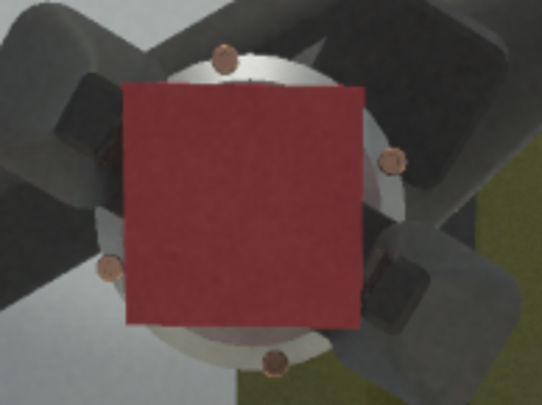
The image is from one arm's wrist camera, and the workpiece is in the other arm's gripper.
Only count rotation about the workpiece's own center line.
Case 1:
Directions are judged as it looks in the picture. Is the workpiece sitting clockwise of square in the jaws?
no
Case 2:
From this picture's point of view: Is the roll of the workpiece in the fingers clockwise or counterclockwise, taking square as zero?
counterclockwise
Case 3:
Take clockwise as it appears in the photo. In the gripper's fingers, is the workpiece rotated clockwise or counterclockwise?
counterclockwise
